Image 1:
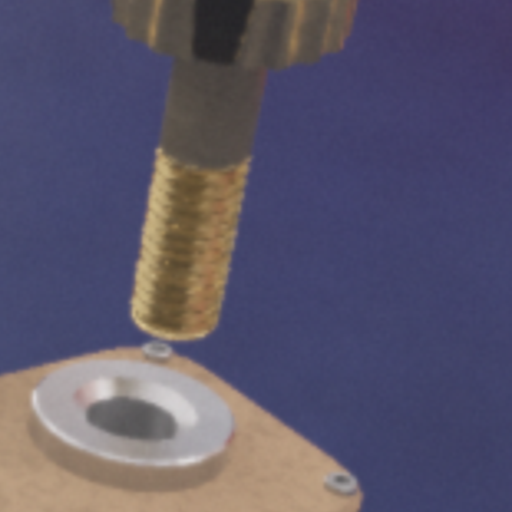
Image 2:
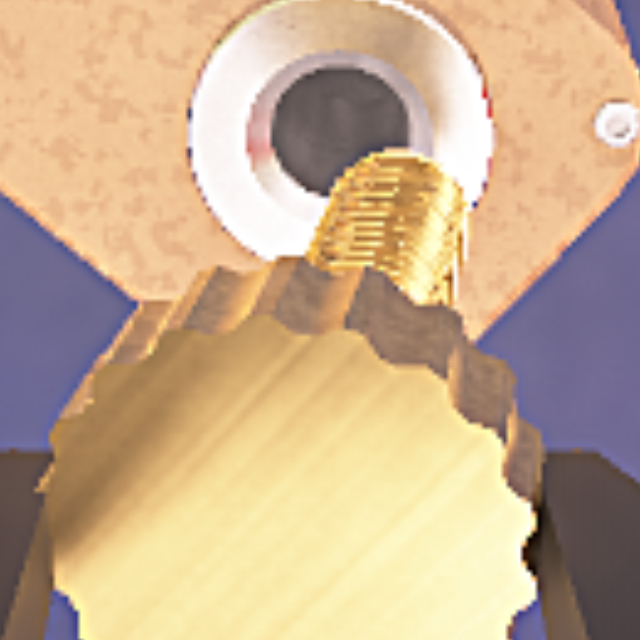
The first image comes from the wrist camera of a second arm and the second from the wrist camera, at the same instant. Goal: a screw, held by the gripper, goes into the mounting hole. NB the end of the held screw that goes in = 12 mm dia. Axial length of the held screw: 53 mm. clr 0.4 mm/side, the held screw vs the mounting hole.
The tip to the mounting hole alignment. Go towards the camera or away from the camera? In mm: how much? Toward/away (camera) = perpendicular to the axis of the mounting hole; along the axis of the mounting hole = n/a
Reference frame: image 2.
towards, 2 mm

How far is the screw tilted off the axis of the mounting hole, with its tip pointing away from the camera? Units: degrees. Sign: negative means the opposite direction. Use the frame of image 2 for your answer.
0

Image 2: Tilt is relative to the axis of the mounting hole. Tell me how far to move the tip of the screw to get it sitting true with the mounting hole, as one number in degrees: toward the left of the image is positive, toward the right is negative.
6°
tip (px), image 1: x=173, y=318
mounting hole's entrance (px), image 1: x=134, y=408
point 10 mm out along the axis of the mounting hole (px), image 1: x=146, y=345
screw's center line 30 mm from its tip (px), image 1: x=209, y=122
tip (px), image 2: x=400, y=214
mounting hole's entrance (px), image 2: x=339, y=140
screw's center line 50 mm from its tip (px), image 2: x=290, y=520
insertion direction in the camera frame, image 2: [0.08, -0.28, 0.96]
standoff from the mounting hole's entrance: 12 mm
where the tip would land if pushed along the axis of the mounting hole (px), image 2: x=403, y=165
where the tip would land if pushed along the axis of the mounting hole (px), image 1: x=158, y=392

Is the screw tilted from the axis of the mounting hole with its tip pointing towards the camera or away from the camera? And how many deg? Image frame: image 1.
away, 6°

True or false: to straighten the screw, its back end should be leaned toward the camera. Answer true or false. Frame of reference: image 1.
false
